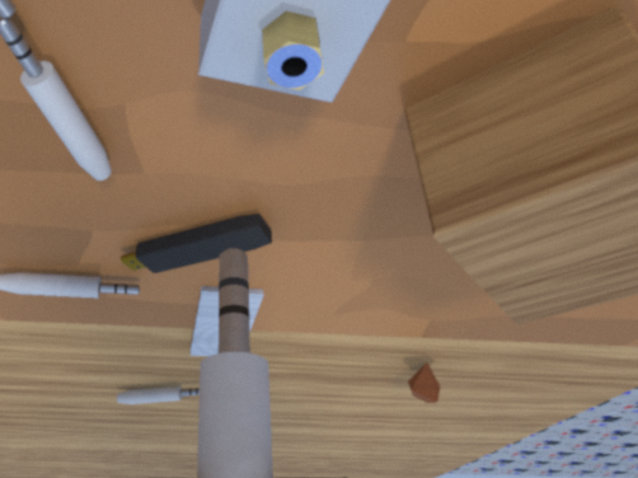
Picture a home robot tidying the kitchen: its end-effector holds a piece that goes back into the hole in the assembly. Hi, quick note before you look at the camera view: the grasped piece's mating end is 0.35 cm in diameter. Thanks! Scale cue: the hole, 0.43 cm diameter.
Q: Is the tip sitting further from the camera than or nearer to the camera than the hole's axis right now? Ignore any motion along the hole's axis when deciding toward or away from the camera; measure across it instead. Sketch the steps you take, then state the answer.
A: Tip at (233, 253), hole at (294, 66)
Gap along the axis ≈ 37.4 mm
Pushed straight in, it lands at (232, 49)
Its miss has a component of 21.7 px nearer to the camera
Scale that way ≈ 4.99 px/mm
Offset = 21.7 / 4.99 = 4.3 mm
Answer: Nearer

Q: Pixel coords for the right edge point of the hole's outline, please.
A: (307, 65)

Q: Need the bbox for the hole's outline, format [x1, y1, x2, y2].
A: [280, 56, 307, 76]

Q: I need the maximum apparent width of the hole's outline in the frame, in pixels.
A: 27 px

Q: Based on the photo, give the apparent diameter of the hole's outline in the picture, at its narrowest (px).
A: 20 px

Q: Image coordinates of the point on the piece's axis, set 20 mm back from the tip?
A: (234, 421)

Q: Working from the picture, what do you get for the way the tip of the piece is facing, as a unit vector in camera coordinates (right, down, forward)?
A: [-0.01, -0.83, 0.55]
